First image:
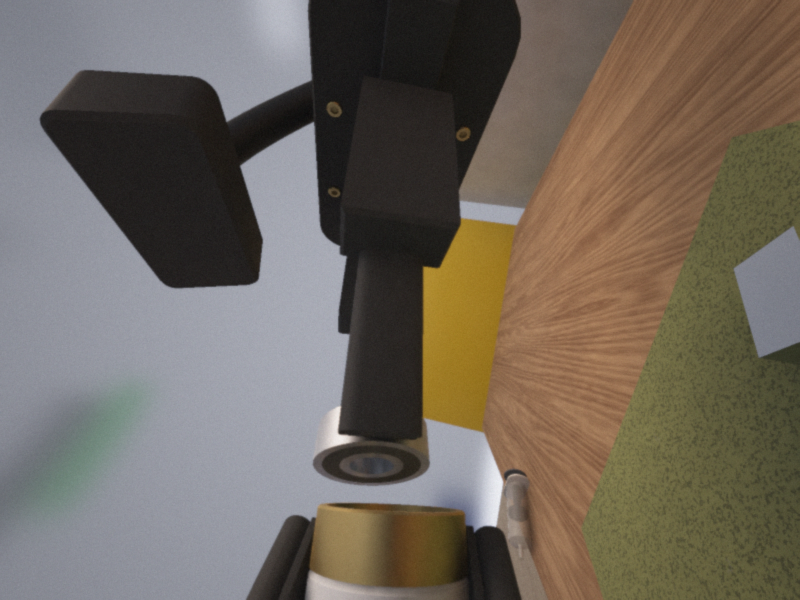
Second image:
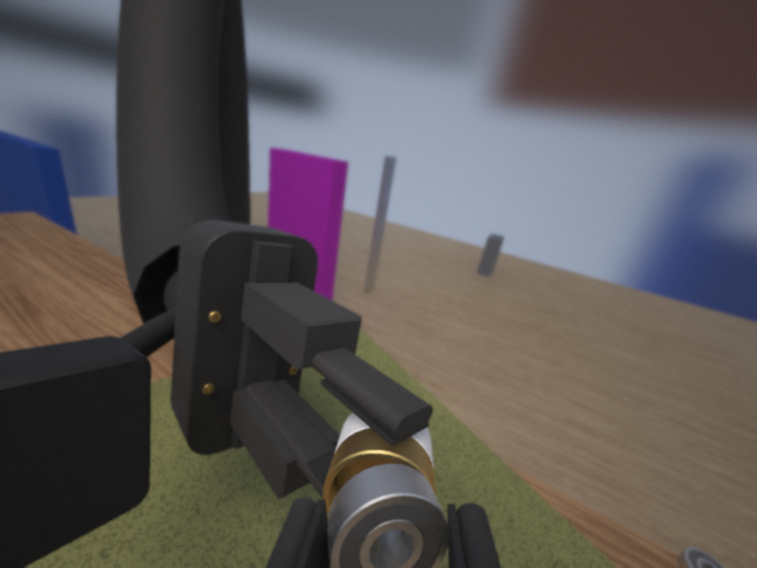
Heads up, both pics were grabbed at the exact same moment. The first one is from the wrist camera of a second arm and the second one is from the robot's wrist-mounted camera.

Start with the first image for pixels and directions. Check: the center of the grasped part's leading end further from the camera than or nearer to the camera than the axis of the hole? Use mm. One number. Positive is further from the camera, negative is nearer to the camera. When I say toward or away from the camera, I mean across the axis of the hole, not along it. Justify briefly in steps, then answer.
The first image: leading end at (371, 466), hole at (391, 507)
The second image: leading end at (382, 513), hole at (378, 502)
Let g be the gap along the axis, d the offset away from the first image's camera, and s the offset to the right in the first image
s ≈ -4.6 mm
In the first image it looks 7.3 mm out along the axis: 1.0 g + 0.05 d = 7.3
In the second image it looks 1.2 mm across the axis (right is positive): 1.0 d + 0.03 s = 1.2
Solving: g = 7.2 mm, d = 1.3 mm
So: 1.3
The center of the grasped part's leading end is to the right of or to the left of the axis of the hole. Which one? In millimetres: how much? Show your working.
Leading end at (371, 466), hole at (391, 507)
Gap along the axis ≈ 7.3 mm
Pushed straight in, it lands at (368, 505)
Its miss has a component of 22.7 px to the left
Scale that way ≈ 4.9 px/mm
Offset = 22.7 / 4.9 = 4.6 mm
So: 4.6 mm left
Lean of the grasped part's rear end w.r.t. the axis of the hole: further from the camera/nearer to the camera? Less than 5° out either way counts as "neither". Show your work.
If it were straight, the grasped part would be seen about 93° from end-on
It's seen about 110° from end-on
Its rear end leans 110 - 93 = 17° further from the camera, so its leading end points nearer to the camera
So: further
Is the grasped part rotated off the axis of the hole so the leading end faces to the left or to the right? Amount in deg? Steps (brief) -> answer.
Leading end at (371, 466)
10 mm back along its center line: (373, 422)
If it were straight, that would be at (375, 417)
The difference has a component of 1.7 px to the left
At about 4.27 px/mm, that's 1.7 / 4.27 = 0.4 mm
Its rear end leans asin(0.4 / 10) = 2° that way, so its leading end points to the right
So: 2° right
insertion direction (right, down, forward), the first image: [-0.04, 0.87, -0.49]
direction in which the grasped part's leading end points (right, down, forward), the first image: [0.02, 0.69, -0.72]
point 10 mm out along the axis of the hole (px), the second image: (374, 541)
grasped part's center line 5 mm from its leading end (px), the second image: (388, 534)
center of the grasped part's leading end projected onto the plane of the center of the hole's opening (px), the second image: (385, 487)
